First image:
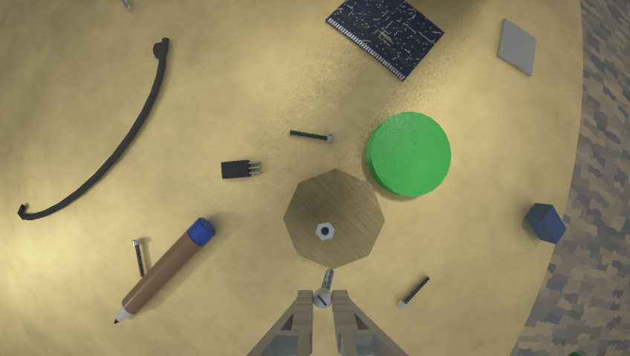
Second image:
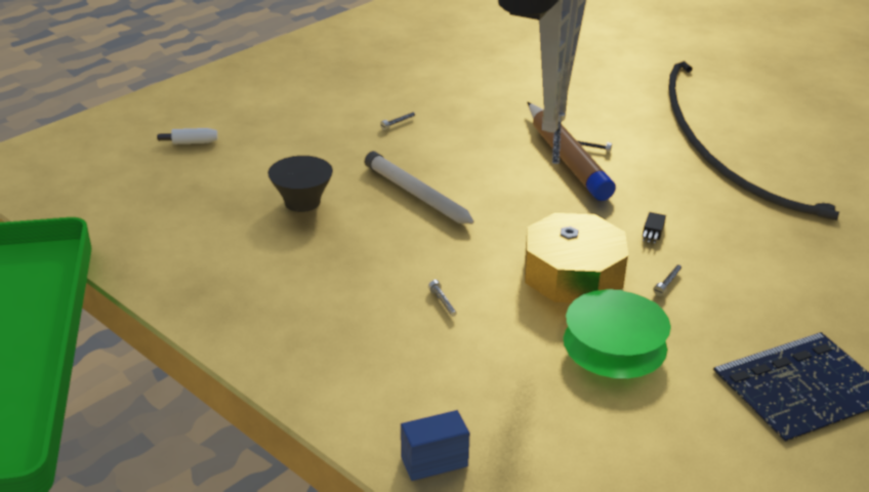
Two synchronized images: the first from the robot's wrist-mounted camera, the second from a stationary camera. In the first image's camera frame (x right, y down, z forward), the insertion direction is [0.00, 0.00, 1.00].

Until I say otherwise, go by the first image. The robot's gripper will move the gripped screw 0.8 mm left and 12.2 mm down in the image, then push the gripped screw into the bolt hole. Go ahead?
Not yet. That move goes the wrong way. Tilt the gripped screw's back end 8 degrees right and 4 degrees up in the image, pivoting on its tip. Move the gripped screw 0.8 mm left and 12.2 mm up in the image. Then guide it straight in.
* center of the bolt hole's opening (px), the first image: (325, 231)
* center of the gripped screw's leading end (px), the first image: (330, 272)
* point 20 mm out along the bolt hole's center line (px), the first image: (326, 237)
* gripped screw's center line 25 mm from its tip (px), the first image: (323, 295)
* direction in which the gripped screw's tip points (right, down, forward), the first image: [0.15, -0.08, 0.99]
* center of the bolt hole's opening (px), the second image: (569, 231)
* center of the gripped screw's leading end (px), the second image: (555, 162)
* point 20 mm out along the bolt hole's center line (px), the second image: (572, 203)
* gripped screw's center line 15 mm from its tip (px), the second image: (557, 138)
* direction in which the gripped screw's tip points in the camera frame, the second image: [-0.01, 0.90, 0.43]
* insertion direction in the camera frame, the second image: [-0.01, 0.82, 0.57]
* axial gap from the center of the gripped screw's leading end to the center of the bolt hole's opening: 44.6 mm
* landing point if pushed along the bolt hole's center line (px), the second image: (549, 226)
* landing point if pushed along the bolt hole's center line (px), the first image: (326, 250)
